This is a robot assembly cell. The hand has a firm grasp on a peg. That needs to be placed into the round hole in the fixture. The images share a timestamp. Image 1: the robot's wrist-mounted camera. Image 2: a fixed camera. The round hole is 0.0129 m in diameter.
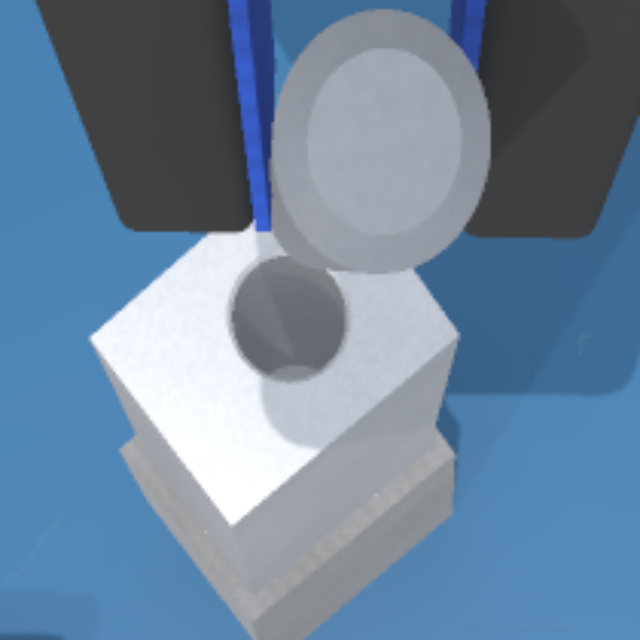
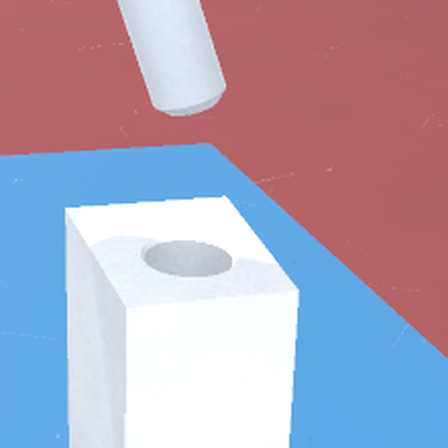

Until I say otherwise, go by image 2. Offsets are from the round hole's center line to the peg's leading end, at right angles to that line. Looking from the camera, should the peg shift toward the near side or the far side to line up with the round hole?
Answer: Far side

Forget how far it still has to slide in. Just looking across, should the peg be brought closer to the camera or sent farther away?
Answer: farther away

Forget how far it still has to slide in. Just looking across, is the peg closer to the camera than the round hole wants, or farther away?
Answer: closer

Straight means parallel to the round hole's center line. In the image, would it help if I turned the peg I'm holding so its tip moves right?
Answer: No

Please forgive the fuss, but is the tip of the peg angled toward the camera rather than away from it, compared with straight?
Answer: Yes
